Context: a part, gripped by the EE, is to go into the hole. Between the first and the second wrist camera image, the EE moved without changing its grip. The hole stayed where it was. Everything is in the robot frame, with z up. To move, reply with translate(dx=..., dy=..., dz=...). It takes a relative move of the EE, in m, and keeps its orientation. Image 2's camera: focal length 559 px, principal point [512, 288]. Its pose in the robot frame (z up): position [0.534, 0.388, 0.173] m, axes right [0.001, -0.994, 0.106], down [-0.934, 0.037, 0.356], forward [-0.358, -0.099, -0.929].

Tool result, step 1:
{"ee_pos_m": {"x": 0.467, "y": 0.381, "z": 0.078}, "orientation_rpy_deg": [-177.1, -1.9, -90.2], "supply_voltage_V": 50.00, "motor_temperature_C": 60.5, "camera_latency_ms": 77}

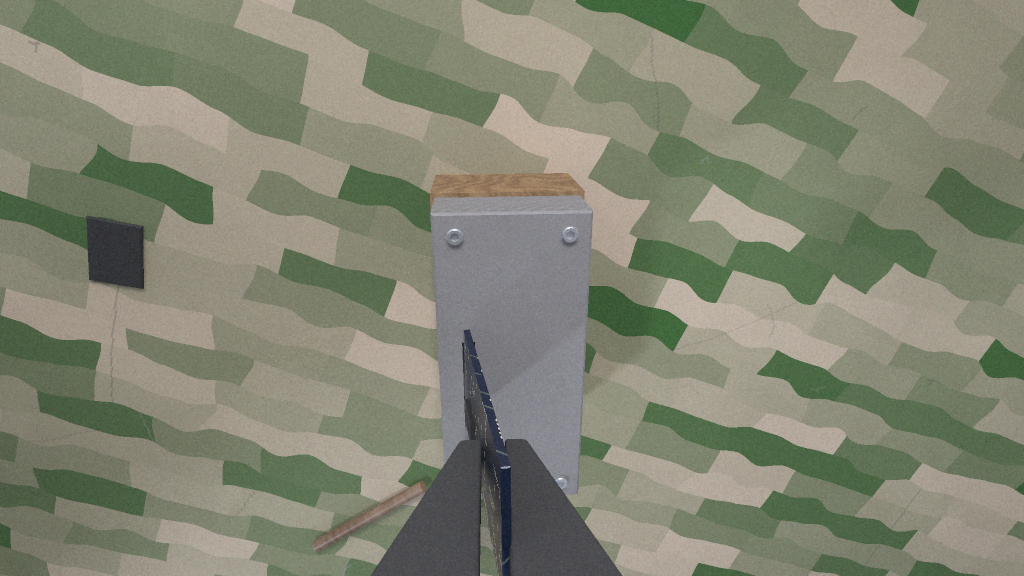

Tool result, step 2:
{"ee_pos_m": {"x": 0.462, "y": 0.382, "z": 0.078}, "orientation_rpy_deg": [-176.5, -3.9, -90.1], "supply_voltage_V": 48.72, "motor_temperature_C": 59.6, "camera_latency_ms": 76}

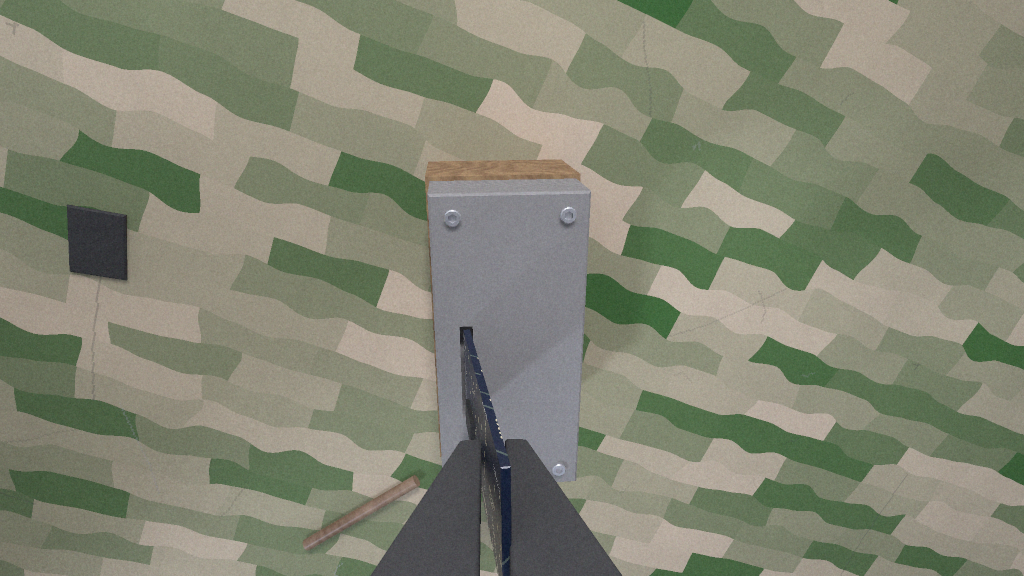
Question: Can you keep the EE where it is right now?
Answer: translate(dx=0.000, dy=0.000, dz=0.000)
